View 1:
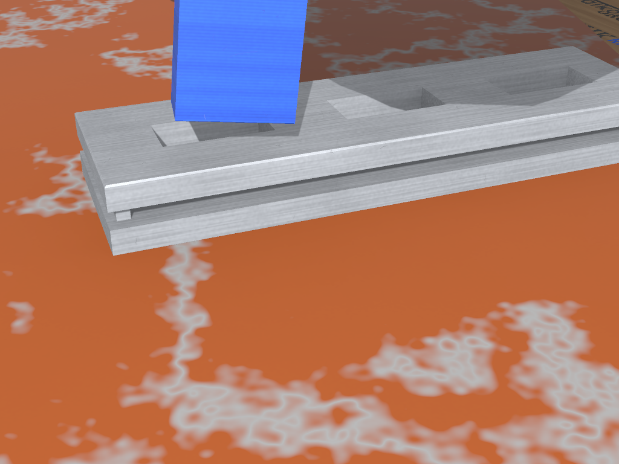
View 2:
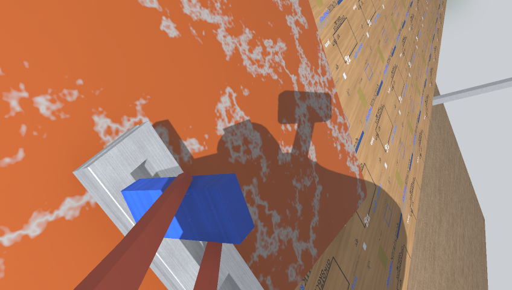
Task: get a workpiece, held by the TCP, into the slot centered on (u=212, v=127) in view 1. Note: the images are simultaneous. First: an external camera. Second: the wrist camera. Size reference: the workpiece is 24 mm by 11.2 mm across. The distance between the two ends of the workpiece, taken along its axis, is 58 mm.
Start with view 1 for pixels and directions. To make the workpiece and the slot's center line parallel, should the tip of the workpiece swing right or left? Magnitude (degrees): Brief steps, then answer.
Tip at (232, 112)
20 mm back along its center line: (238, 15)
If it were straight, that would be at (227, 16)
The difference has a component of 11.5 px right
At about 5.17 px/mm, that's 11.5 / 5.17 = 2.2 mm
Its tail end leans asin(2.2 / 20) = 6° that way, so its tip points left
Answer: Right, 6°

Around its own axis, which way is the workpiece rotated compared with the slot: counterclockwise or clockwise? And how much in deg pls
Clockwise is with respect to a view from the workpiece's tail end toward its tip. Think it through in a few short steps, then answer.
Across its tip, its midline runs from (172, 111) to (289, 114)
Matched to the slot, that would run from (174, 114) to (287, 111)
So it's rolled about 9° clockwise
Answer: Clockwise, 9°

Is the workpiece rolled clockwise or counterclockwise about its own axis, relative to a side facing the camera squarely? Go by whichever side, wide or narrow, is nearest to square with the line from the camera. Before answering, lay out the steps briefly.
Across its tip, its midline runs from (172, 111) to (289, 114)
Square to the camera, that would run from (172, 108) to (290, 117)
So it's rolled about 9° counterclockwise
Answer: Counterclockwise

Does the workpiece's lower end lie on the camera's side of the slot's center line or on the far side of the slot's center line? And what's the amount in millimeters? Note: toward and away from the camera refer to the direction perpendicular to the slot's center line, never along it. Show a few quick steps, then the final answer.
View 1: tip at (232, 112), slot at (212, 127)
View 2: tip at (140, 207), slot at (152, 185)
Let g be the gap along the axis, d the offset away from view 1's camera, and s the offset to the right in view 1
s ≈ 4.4 mm
In view 1 it looks 2.8 mm out along the axis: 0.92 g + 0.38 d = 2.8
In view 2 it looks -7.2 mm out along the axis: 0.57 g + 0.79 d + 0.21 s = -7.2
Solving: g = 10.4 mm, d = -17.8 mm
Answer: Camera's side, 17.8 mm

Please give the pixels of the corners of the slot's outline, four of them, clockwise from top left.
(150, 125), (257, 110), (275, 130), (162, 146)

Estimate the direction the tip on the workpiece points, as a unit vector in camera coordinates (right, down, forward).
[-0.10, 0.89, 0.45]

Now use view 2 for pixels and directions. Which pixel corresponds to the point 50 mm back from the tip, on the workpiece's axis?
(221, 208)

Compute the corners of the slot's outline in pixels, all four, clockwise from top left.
(130, 173), (147, 158), (173, 195), (158, 212)

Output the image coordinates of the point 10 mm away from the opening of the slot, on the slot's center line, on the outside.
(164, 183)

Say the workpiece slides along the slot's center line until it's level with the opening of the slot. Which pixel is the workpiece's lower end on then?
(128, 208)

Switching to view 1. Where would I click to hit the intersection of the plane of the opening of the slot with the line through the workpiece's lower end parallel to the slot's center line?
(234, 159)

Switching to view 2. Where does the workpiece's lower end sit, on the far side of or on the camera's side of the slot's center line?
Camera's side
